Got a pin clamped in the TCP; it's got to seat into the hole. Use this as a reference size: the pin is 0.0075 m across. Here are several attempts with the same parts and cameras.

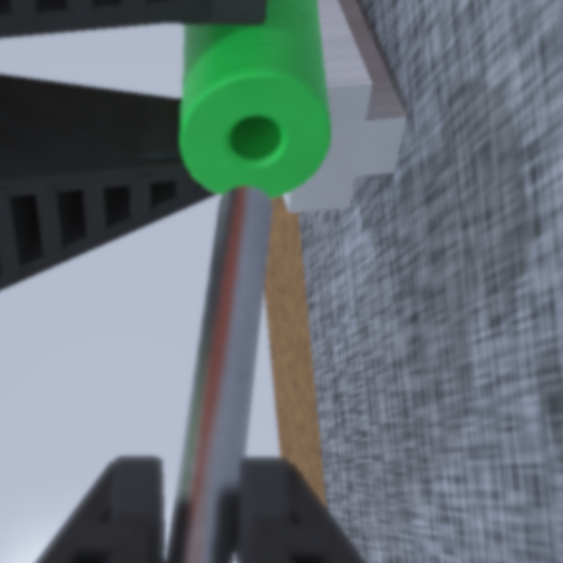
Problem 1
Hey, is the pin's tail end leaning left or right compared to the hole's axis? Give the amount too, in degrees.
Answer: 6 degrees left
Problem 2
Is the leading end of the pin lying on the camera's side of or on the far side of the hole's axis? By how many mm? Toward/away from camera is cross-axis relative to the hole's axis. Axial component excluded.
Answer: 1 mm to the camera's side
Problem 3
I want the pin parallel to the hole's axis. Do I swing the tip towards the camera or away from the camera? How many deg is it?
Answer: 2 degrees away
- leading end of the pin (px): [245, 207]
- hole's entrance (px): [255, 142]
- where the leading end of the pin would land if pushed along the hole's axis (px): [243, 136]

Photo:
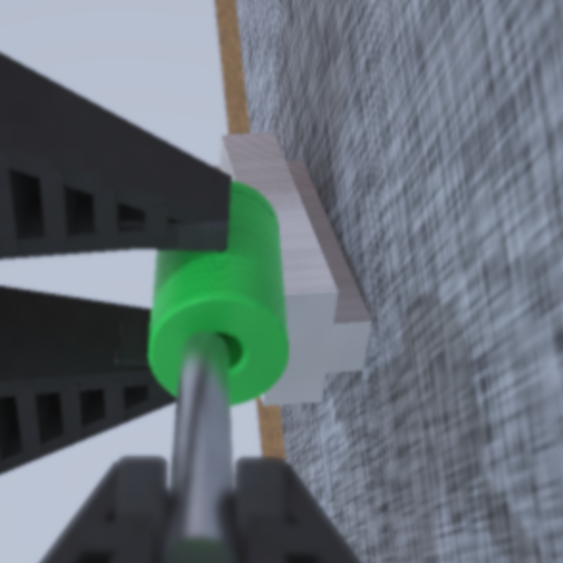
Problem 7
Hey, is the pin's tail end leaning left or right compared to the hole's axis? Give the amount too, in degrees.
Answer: 0 degrees
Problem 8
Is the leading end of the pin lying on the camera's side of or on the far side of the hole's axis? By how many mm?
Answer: 3 mm to the camera's side
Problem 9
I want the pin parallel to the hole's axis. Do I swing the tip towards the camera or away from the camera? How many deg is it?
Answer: 19 degrees towards
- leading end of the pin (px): [204, 354]
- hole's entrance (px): [218, 355]
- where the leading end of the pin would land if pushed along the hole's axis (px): [204, 340]

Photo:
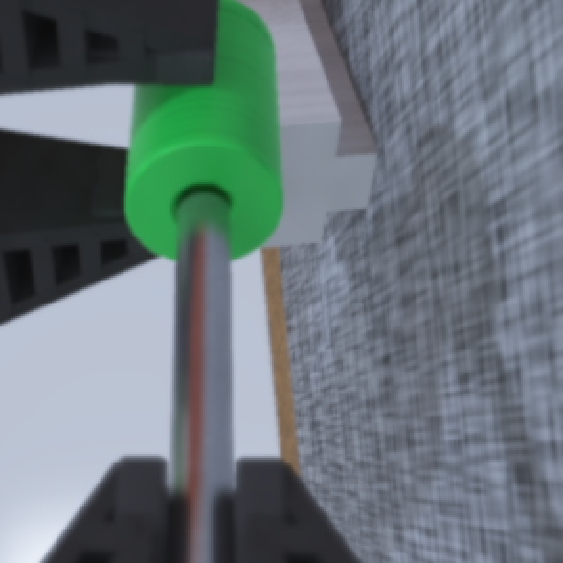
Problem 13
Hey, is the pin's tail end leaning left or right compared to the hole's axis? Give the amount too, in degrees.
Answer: 0 degrees
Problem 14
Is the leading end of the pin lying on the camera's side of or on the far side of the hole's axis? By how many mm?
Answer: 0 mm
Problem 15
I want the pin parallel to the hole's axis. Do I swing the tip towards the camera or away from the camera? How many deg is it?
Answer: 0 degrees
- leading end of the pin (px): [203, 214]
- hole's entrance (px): [203, 208]
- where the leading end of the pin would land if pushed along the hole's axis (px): [203, 208]

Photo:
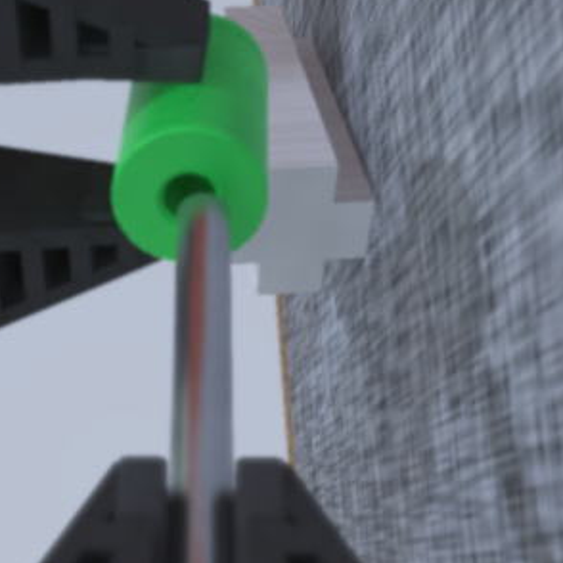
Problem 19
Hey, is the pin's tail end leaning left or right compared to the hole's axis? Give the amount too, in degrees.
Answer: 2 degrees right
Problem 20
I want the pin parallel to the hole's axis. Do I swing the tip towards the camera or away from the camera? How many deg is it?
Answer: 7 degrees away
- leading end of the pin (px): [203, 214]
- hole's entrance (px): [189, 200]
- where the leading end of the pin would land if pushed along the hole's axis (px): [204, 201]

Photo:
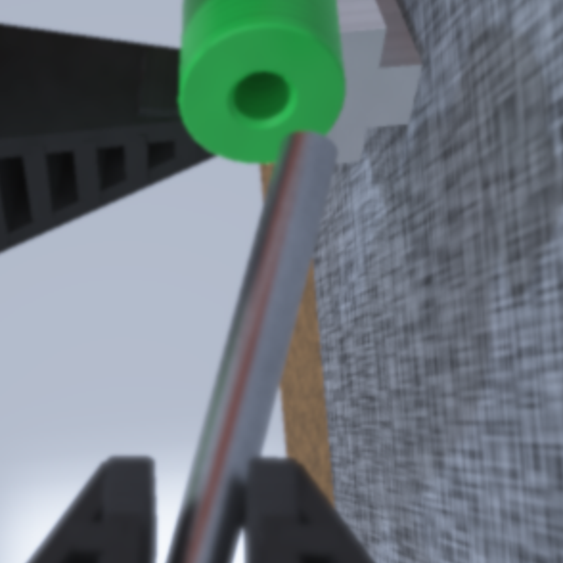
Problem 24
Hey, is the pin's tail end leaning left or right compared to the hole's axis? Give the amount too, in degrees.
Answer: 15 degrees left
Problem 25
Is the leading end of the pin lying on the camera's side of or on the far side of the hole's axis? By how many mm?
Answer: 1 mm to the camera's side
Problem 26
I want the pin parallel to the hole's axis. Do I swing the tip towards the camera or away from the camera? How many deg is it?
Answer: 13 degrees away
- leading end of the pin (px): [308, 150]
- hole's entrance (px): [261, 100]
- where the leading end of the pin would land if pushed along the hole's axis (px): [304, 90]

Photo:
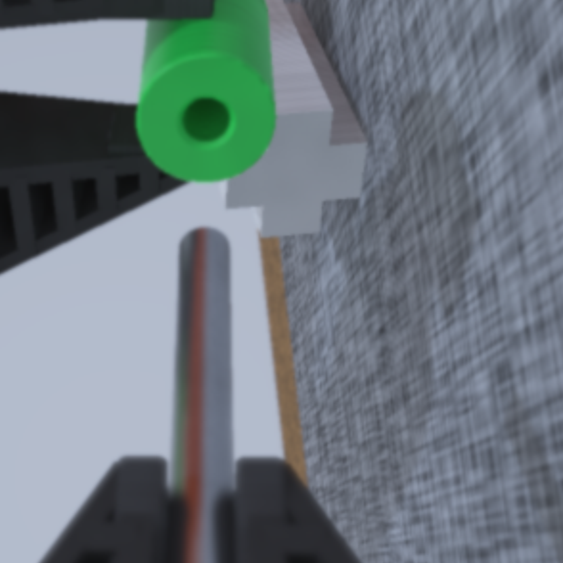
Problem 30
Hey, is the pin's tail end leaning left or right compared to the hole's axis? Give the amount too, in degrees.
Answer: 0 degrees
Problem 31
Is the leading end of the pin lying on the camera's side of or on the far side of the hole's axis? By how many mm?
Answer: 4 mm to the far side
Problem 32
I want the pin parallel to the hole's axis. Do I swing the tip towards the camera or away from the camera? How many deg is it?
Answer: 0 degrees
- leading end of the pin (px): [204, 248]
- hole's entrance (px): [206, 122]
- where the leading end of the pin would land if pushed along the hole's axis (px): [205, 147]

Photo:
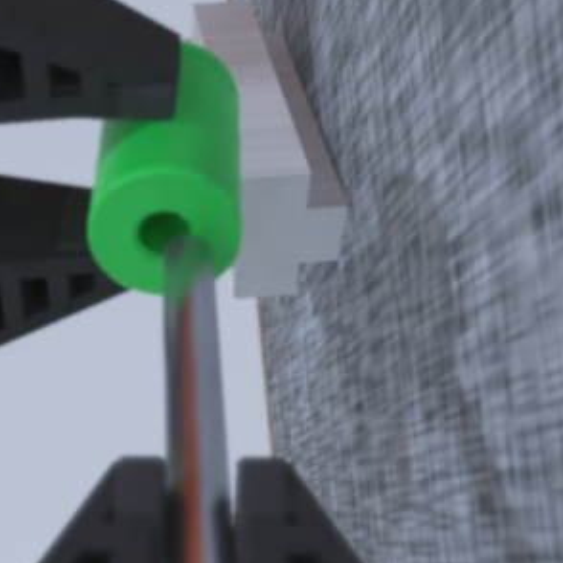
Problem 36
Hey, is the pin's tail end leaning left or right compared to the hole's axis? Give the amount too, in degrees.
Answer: 2 degrees right
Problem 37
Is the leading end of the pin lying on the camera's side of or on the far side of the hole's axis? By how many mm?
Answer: 3 mm to the far side
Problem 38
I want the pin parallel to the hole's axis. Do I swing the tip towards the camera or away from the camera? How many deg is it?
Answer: 4 degrees towards
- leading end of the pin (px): [187, 256]
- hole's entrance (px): [164, 237]
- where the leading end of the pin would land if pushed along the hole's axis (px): [187, 252]

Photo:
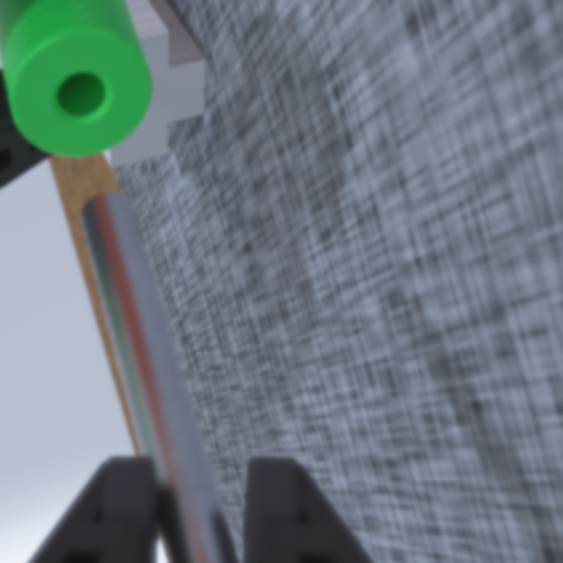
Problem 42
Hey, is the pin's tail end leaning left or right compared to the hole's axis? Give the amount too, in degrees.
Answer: 0 degrees
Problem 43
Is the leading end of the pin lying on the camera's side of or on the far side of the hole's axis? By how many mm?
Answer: 1 mm to the camera's side
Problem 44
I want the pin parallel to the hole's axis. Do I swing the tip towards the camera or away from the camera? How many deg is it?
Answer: 1 degree away
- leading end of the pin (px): [106, 212]
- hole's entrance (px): [82, 98]
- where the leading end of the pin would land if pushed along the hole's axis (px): [74, 94]
